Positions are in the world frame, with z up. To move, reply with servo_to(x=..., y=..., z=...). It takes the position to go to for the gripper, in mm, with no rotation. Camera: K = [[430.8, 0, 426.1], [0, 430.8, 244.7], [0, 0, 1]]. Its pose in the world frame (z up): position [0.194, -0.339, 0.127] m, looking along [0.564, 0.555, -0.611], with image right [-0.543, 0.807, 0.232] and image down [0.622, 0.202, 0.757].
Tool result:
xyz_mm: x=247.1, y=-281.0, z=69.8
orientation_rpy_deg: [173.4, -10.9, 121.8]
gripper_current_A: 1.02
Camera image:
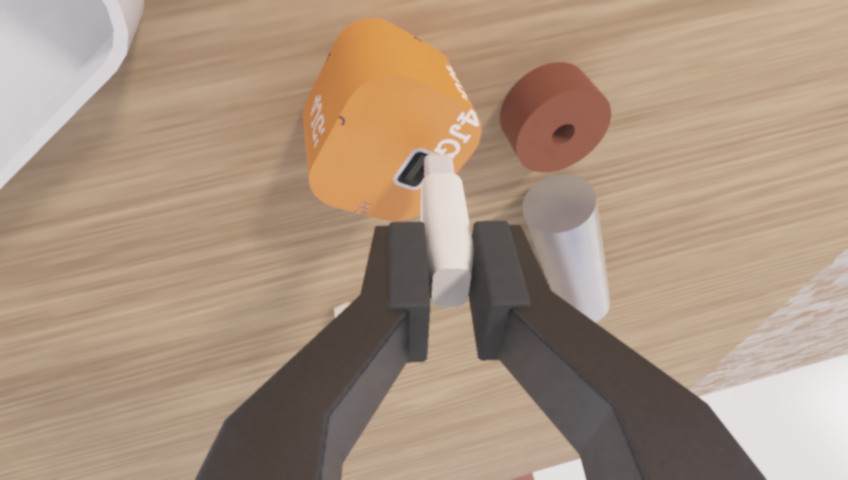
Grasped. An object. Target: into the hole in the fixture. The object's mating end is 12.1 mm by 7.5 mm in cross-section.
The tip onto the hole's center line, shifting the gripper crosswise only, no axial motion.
servo_to(x=253.7, y=-281.4, z=69.8)
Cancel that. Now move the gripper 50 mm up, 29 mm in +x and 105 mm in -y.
servo_to(x=276.1, y=-386.0, z=119.8)
